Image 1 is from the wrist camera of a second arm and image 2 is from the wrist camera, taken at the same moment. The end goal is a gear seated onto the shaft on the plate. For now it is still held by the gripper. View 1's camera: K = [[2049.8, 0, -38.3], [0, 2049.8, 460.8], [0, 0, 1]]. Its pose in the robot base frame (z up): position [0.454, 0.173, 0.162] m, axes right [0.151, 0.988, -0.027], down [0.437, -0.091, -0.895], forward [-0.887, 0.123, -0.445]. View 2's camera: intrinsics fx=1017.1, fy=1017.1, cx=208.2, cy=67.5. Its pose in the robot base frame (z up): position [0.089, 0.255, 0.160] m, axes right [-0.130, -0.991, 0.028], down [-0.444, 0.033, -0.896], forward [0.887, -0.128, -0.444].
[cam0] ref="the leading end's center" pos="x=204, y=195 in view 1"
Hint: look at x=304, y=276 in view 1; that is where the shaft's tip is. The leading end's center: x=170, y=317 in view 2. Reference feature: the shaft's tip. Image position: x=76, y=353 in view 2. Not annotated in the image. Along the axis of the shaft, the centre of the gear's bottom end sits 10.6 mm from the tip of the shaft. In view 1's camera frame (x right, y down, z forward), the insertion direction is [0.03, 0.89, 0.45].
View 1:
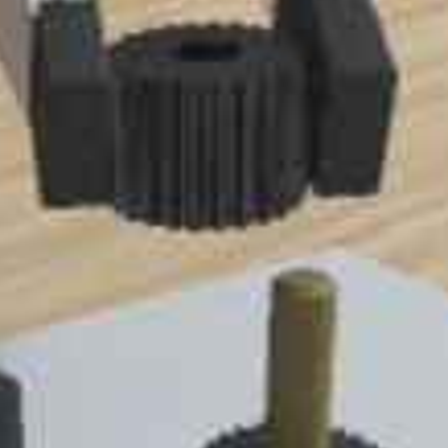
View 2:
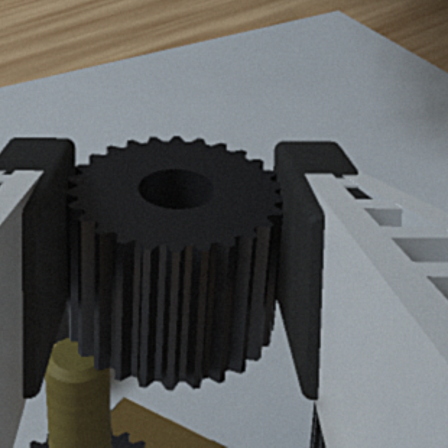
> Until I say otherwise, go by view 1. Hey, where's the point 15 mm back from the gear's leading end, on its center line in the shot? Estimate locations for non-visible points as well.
x=204, y=88

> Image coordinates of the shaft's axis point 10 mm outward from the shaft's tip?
x=307, y=207

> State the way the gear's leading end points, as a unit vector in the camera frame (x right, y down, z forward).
[0.05, 0.88, 0.47]

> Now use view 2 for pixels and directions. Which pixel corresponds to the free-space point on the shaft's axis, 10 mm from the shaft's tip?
x=74, y=297

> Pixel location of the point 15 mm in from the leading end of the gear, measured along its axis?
x=175, y=223

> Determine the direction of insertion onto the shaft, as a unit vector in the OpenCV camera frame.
[-0.03, 0.90, 0.44]

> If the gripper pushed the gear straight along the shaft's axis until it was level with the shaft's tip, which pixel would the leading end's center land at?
x=169, y=377

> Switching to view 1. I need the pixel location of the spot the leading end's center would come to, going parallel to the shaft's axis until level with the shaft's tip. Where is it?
x=202, y=268

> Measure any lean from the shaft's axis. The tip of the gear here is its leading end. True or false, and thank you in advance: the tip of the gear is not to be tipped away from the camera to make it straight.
True

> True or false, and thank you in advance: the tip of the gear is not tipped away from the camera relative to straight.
False

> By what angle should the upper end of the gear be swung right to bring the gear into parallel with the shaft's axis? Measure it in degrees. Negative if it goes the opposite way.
1

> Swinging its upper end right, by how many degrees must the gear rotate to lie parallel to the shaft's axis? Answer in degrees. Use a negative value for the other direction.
1

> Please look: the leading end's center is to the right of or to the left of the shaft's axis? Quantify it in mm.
13.9 mm left

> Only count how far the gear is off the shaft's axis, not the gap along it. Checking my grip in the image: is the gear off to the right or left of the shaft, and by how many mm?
Left, 13.9 mm

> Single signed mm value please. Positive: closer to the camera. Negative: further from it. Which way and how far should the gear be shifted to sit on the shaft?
2.3

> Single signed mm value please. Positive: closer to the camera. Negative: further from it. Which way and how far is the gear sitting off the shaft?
-2.3

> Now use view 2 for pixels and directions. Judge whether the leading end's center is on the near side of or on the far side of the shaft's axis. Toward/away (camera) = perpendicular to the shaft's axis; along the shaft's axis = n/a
near side

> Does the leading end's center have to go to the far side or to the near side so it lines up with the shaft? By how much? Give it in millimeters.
5.6 mm to the far side
